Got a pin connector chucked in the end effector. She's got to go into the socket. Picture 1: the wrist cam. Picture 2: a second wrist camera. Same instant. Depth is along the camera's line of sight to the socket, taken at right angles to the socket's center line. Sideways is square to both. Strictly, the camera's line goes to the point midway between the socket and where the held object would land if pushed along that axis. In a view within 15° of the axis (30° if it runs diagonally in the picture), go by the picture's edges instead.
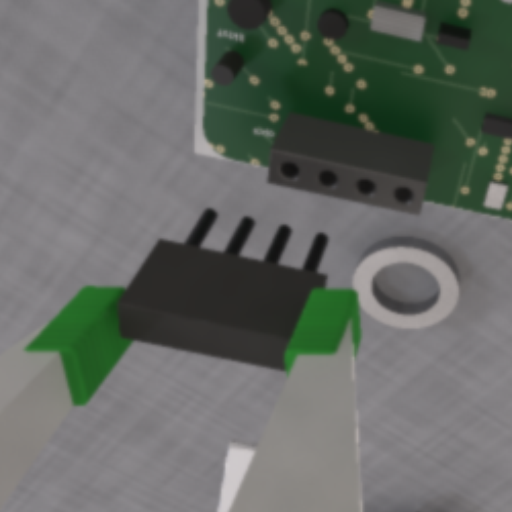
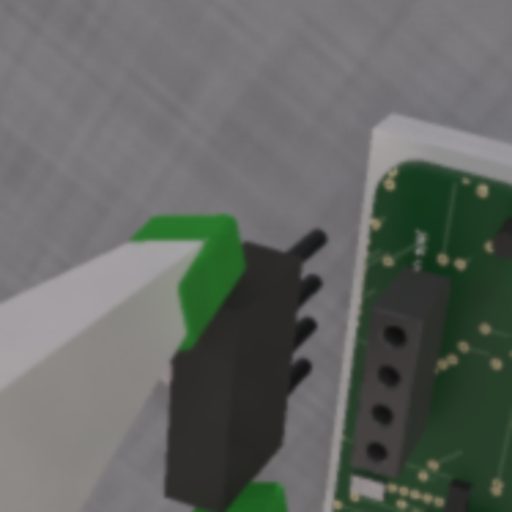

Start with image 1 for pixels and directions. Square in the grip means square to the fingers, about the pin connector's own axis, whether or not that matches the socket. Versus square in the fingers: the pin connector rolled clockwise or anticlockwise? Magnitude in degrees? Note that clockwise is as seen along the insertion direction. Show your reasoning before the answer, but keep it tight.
Across its leading end, its midline runs from [204, 212] to [328, 239]
Square in the fingers, that would run from [205, 223] to [328, 228]
So it's rolled about 13° clockwise
Answer: 13 degrees clockwise
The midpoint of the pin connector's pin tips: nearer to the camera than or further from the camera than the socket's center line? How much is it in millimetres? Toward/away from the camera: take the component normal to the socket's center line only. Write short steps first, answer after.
Image 1: leading end at [266, 226], socket at [346, 184]
Image 2: leading end at [311, 303], socket at [384, 397]
Let g be the gap along the axis, d the offset away from image 1's camera, and s the offset to the right in image 1
s ≈ -12.0 mm
In image 1 it looks 14.1 mm out along the axis: 0.57 g + 0.82 d + 0.05 s = 14.1
In image 2 it looks -18.4 mm across the axis (right is positive): -0.99 d + 0.16 s = -18.4
Solving: g = 1.8 mm, d = 16.6 mm
Answer: 16.6 mm further
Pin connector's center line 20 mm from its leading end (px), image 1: [236, 287]
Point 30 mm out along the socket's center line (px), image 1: [315, 274]
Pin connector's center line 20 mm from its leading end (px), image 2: [251, 360]
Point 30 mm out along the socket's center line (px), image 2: [310, 506]
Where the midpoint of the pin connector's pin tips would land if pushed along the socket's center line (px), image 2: [315, 298]
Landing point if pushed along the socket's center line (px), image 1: [268, 221]
